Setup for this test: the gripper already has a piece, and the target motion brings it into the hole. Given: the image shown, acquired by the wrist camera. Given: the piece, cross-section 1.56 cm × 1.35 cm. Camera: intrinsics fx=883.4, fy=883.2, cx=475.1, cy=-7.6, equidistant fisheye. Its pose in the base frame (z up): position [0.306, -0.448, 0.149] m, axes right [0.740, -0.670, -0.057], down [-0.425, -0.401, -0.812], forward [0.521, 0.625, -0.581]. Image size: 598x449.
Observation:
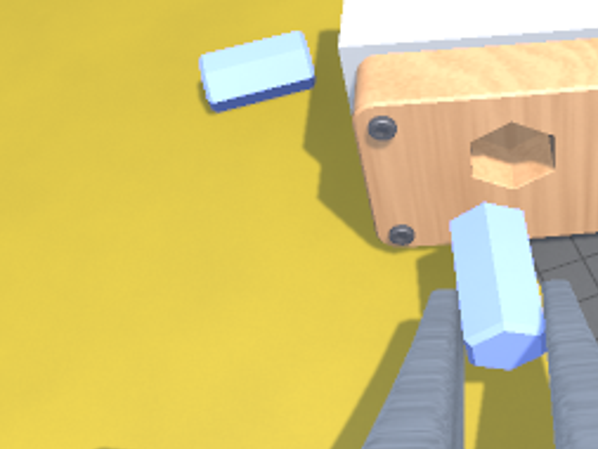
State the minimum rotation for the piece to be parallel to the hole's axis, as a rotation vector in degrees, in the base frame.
[0, 0, -3]
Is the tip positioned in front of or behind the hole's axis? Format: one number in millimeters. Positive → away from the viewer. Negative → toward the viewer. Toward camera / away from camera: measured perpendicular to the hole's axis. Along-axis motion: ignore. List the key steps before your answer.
Tip at [487, 224], hole at [512, 157]
Gap along the axis ≈ 9.8 mm
Pushed straight in, it lands at [484, 186]
Its miss has a component of 26.2 px away from the viewer
Scale that way ≈ 3.52 px/mm
Offset = 26.2 / 3.52 = 7.4 mm
So: 7.4
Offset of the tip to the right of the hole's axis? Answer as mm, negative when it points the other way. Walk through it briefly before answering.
Tip at [487, 224], hole at [512, 157]
Gap along the axis ≈ 9.8 mm
Pushed straight in, it lands at [484, 186]
Its miss has a component of 30.9 px to the left
Scale that way ≈ 5.22 px/mm
Offset = 30.9 / 5.22 = 5.9 mm
So: -5.9
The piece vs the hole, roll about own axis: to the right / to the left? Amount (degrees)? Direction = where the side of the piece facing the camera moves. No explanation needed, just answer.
Left, 3 degrees
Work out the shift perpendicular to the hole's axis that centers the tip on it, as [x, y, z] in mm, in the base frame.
[4.4, -3.6, 7.6]
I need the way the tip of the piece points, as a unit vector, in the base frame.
[0.59, 0.81, 0.00]
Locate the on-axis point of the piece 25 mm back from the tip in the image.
[505, 335]
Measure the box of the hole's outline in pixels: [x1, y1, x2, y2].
[470, 124, 554, 187]
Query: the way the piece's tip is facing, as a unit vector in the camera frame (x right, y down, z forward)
[-0.11, -0.57, 0.81]
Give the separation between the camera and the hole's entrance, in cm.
16.8 cm
